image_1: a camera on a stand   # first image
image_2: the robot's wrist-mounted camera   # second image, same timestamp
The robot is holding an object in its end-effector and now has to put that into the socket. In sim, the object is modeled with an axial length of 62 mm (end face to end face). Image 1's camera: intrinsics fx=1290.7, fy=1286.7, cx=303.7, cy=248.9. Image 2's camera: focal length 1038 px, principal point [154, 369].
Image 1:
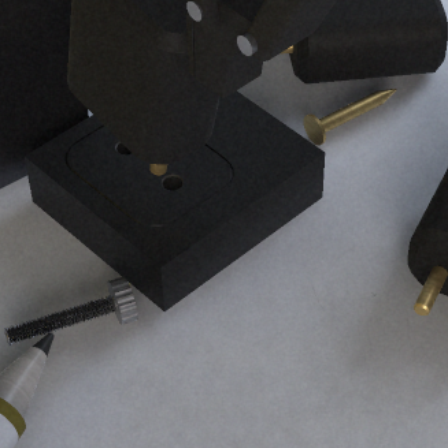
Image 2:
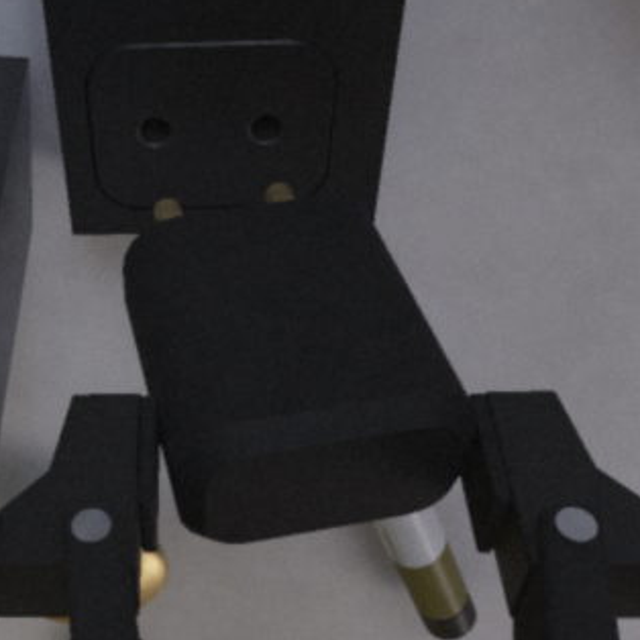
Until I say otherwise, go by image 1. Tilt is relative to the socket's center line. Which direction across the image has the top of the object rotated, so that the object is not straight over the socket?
Right
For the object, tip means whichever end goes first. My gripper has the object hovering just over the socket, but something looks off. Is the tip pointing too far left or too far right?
Too far left.
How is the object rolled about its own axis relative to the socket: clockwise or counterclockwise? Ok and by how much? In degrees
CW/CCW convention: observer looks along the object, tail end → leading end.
0.5° clockwise
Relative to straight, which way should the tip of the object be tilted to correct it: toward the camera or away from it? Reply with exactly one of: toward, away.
toward
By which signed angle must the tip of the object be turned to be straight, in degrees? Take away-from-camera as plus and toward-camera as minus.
-8.9°
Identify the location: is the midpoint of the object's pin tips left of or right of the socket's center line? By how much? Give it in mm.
3 mm left
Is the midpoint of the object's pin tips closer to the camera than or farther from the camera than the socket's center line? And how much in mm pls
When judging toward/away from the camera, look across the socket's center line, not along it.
5 mm closer
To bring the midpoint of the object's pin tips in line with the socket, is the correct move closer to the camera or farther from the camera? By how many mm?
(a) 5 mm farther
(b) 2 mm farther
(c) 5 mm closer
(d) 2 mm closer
a
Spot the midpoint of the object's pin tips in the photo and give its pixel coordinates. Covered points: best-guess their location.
[134, 146]
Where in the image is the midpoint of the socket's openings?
[149, 164]
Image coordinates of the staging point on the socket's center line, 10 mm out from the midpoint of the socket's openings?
[146, 138]
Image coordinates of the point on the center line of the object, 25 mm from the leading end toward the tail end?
[142, 84]
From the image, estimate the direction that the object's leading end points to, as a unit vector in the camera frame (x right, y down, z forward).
[-0.19, 0.54, 0.82]
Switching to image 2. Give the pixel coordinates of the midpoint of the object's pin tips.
[221, 199]
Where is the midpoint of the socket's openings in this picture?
[210, 130]
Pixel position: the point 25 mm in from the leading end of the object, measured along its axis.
[259, 297]
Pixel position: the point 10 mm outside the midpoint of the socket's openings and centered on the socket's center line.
[211, 165]
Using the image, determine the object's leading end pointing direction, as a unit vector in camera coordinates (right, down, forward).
[-0.18, -0.70, 0.69]
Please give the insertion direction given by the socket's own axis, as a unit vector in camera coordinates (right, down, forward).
[0.02, -0.73, 0.68]
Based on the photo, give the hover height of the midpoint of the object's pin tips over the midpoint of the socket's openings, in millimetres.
12
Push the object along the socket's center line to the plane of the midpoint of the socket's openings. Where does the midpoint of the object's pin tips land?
[220, 158]
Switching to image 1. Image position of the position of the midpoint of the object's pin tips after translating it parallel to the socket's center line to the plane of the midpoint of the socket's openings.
[137, 177]
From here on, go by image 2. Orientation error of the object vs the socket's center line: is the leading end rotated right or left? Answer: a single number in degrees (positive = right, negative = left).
-11.9
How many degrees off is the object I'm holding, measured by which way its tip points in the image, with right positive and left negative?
-11.9°
